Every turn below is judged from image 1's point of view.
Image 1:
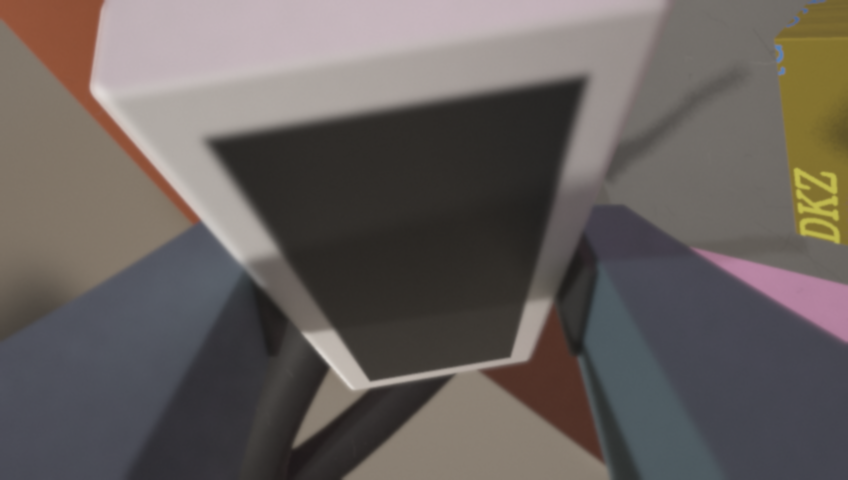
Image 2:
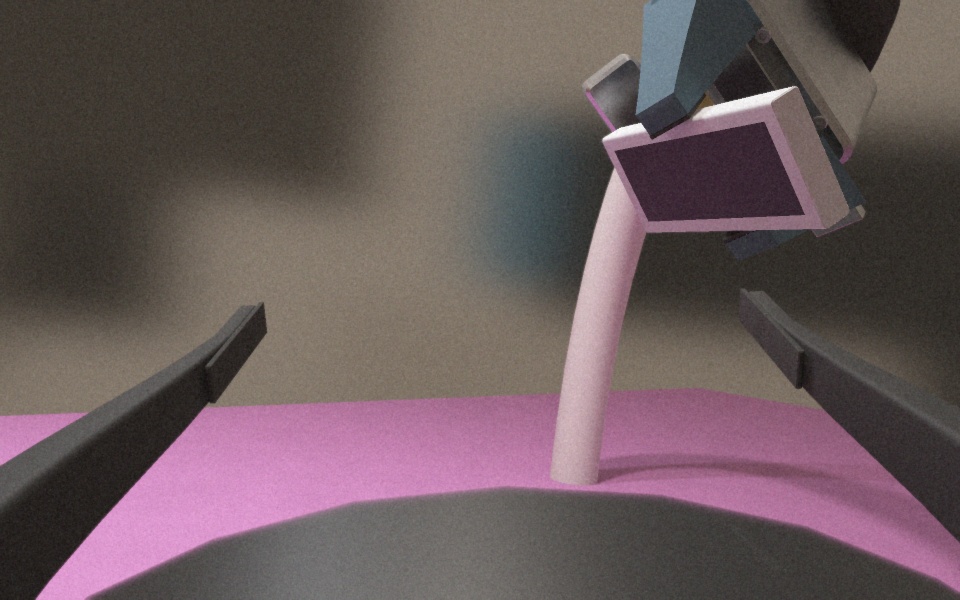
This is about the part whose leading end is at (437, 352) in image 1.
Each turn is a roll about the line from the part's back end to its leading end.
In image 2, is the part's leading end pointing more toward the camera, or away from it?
toward
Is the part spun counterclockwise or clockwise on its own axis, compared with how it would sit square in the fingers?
counterclockwise
